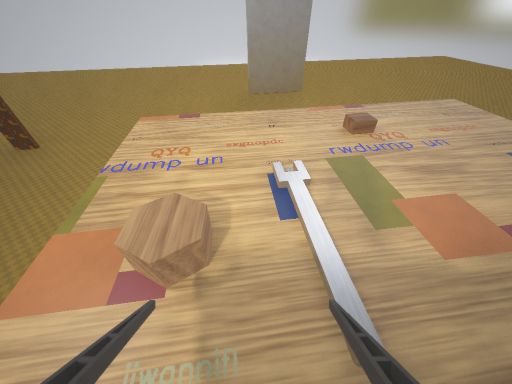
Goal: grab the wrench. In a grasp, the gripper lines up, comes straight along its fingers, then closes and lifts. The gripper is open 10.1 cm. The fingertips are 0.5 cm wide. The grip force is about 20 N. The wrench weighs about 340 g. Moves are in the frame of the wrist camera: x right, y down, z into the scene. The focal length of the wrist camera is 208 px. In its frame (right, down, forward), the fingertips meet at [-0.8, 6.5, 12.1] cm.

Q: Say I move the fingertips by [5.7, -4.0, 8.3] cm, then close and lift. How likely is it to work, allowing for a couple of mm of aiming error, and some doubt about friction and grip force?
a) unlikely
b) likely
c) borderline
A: b

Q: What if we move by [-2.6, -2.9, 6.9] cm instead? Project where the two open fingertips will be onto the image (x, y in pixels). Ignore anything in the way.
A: [163, 231] and [274, 230]

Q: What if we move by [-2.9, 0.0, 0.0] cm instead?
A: [106, 304] and [279, 303]

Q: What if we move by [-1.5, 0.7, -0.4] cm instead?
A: [124, 320] and [304, 320]

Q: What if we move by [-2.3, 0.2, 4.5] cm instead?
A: [153, 276] and [280, 276]

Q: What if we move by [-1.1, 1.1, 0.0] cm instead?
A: [136, 322] and [309, 321]

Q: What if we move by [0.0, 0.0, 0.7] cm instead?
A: [160, 298] and [324, 297]

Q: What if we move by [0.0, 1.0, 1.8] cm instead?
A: [168, 304] and [319, 304]
